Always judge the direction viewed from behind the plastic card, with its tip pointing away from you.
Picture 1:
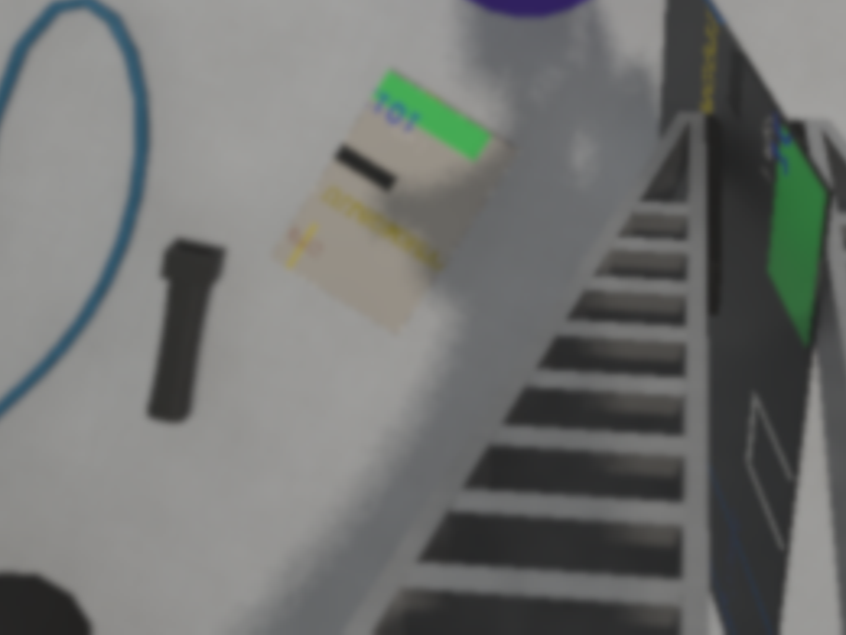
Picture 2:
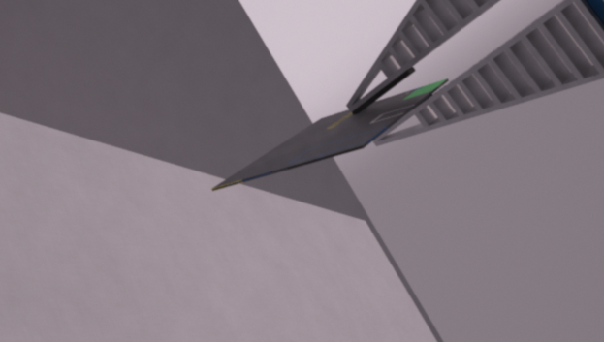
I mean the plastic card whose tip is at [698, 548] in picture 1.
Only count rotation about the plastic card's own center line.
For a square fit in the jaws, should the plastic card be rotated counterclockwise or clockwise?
clockwise
